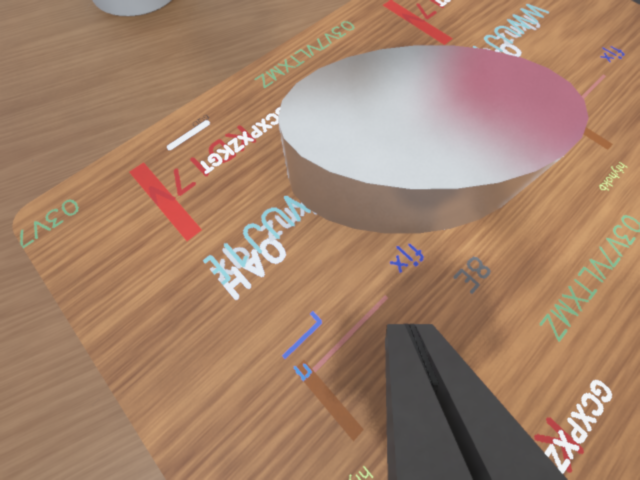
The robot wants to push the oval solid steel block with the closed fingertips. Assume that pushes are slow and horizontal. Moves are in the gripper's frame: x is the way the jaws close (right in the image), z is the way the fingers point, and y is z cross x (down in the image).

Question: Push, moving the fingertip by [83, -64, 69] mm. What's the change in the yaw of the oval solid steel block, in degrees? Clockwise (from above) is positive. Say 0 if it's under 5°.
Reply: -14

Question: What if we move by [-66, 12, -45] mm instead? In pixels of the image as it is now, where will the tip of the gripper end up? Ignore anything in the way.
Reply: [212, 478]

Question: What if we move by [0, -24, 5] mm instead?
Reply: [412, 271]
